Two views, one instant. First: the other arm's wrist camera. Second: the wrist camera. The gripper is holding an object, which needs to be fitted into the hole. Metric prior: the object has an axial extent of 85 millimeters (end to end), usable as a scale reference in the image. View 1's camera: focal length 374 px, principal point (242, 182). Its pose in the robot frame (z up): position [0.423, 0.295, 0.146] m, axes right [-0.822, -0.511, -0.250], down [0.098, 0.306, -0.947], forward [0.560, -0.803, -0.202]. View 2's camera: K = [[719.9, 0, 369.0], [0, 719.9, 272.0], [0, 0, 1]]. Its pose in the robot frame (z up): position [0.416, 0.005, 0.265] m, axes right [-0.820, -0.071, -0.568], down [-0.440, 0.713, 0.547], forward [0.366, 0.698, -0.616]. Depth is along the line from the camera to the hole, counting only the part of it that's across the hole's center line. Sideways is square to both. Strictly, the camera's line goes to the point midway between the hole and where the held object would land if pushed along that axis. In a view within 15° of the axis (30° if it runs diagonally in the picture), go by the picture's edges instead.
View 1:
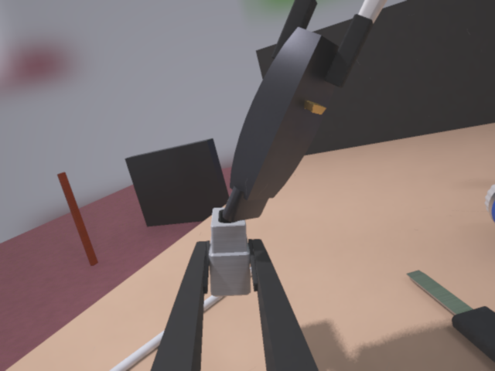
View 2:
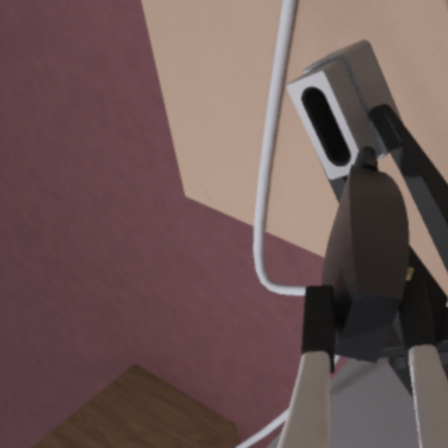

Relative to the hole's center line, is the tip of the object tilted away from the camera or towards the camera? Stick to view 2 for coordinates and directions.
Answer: away

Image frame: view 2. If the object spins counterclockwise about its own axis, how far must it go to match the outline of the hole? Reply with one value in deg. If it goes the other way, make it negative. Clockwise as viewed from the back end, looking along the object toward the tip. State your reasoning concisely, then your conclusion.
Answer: Across its tip, its midline runs from (350, 176) to (367, 181)
Matched to the hole, that would run from (350, 182) to (366, 175)
So it's rolled about 42° clockwise
Final answer: 42

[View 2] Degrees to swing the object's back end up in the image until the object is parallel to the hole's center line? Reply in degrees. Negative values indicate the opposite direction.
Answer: 18

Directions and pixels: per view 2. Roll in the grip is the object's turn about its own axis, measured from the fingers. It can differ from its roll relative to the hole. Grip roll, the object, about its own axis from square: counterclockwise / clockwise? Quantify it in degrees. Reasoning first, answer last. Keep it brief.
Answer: Across its tip, its midline runs from (350, 176) to (367, 181)
Square in the fingers, that would run from (349, 179) to (367, 178)
So it's rolled about 19° clockwise
Final answer: clockwise, 19°
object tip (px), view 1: (241, 216)
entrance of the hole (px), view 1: (228, 215)
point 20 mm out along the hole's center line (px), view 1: (226, 178)
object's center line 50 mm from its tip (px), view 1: (285, 119)
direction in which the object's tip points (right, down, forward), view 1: [-0.38, 0.87, 0.32]
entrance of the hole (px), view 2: (326, 127)
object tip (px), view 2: (358, 179)
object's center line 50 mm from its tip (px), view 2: (363, 254)
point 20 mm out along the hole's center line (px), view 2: (299, 148)
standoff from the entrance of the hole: 4.7 mm
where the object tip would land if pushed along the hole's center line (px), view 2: (364, 173)
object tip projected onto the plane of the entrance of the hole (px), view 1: (242, 225)

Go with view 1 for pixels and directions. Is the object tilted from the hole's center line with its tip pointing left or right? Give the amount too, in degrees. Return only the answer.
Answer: left, 23°

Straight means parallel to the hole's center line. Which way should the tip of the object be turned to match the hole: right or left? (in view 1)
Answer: Right

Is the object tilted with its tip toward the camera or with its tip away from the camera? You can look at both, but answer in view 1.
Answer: It's tilted 11° with its tip away from the camera.

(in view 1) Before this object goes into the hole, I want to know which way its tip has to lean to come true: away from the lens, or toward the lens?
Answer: Toward the lens
